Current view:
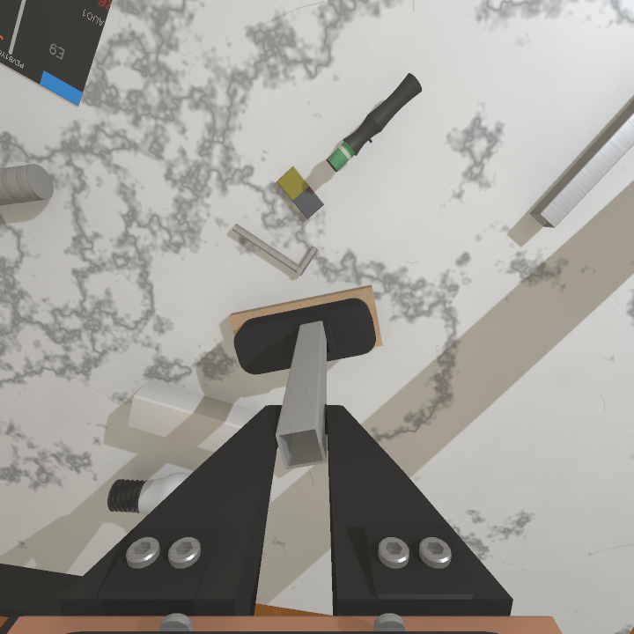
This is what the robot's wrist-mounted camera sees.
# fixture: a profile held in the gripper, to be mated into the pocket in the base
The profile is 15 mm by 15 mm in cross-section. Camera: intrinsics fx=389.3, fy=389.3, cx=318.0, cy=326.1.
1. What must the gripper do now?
Shift the profile 2.3 mm right and 8.3 mm away from the camera. Then slide it straight in.
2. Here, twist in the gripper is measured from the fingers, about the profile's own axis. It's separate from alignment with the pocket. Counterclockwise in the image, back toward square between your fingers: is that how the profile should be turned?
No
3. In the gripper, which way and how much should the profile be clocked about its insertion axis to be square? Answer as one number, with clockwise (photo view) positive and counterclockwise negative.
12°
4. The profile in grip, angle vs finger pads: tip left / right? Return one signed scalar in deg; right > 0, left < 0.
1
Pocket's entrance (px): (315, 343)
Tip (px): (313, 333)
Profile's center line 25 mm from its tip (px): (311, 346)
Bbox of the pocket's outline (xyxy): [301, 330, 329, 356]
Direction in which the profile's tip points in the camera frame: [0.02, -0.29, 0.96]
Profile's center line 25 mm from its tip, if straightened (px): (311, 346)
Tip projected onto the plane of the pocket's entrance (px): (313, 331)
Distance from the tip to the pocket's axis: 8.6 mm
